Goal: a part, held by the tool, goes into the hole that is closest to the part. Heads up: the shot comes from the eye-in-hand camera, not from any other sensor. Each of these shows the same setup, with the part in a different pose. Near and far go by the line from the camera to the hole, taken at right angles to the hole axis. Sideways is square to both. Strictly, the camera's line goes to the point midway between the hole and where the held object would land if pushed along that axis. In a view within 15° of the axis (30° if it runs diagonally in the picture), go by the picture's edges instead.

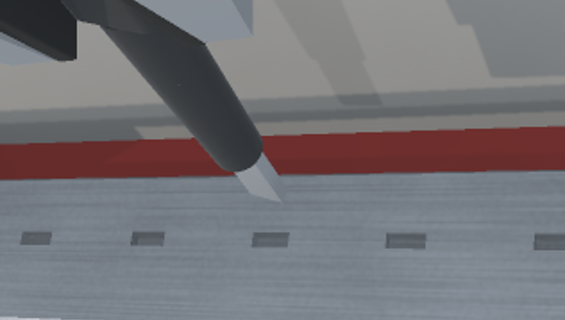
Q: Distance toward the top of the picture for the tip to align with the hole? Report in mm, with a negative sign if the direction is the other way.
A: -5
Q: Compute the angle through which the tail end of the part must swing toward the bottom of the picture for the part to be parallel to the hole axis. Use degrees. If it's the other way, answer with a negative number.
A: 2

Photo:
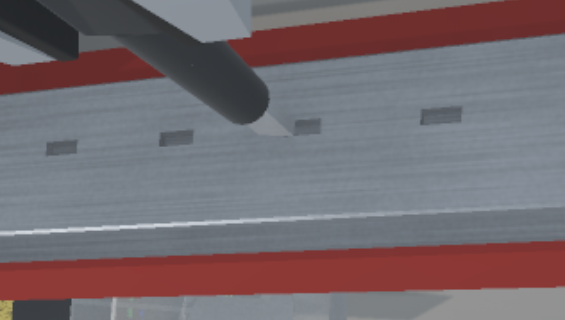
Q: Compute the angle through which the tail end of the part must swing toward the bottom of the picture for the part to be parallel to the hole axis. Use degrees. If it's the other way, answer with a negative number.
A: -5

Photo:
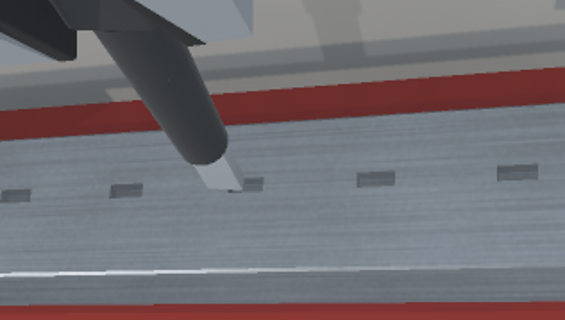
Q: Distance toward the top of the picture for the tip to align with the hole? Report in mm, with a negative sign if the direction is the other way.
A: 2

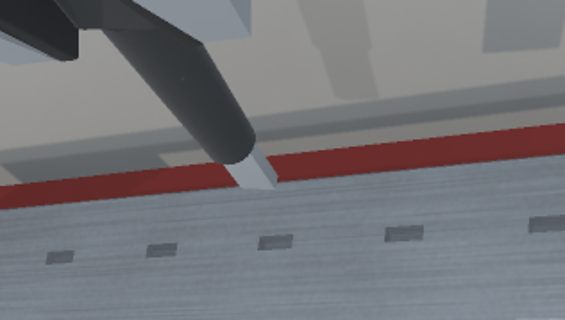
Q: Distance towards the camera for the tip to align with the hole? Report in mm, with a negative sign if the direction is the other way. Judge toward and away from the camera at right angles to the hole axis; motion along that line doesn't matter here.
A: 4
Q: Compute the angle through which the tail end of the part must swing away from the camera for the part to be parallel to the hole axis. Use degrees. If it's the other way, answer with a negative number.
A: 8

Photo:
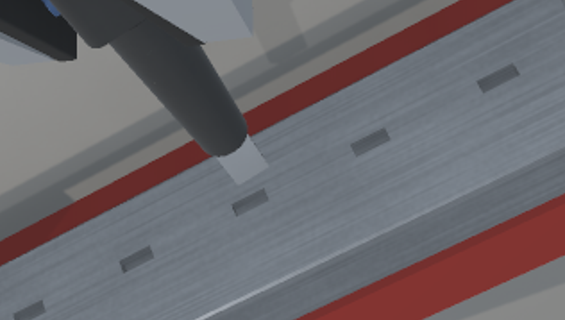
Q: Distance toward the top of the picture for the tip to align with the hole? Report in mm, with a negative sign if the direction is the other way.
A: -2
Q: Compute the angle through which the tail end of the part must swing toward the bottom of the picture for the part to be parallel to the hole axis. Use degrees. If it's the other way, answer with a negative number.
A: -2

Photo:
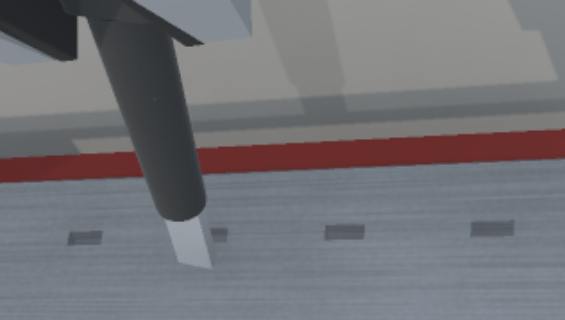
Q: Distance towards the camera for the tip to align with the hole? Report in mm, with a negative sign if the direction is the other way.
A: -3
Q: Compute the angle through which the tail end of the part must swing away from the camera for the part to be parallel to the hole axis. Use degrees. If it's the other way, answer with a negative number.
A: -5

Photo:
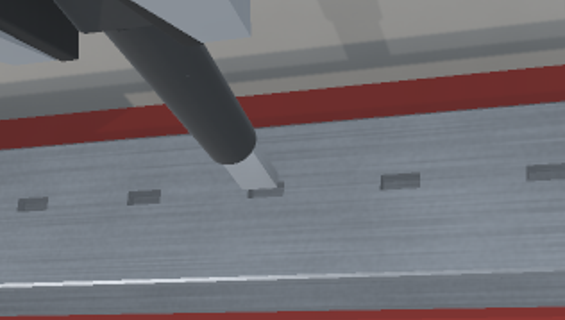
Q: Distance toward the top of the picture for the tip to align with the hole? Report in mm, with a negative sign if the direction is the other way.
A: 0
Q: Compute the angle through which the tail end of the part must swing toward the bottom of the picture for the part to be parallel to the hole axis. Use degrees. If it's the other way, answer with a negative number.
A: 0

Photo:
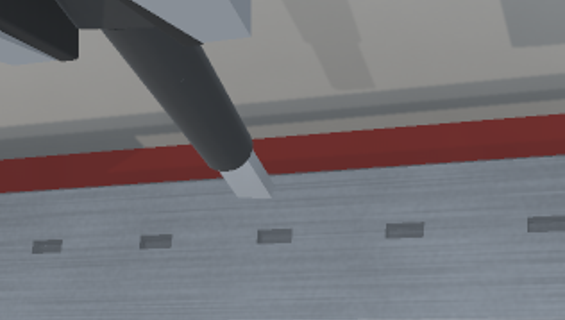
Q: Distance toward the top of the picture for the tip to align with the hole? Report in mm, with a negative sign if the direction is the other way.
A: -3
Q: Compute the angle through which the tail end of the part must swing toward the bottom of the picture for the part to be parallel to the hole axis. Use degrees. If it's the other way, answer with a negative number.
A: 2
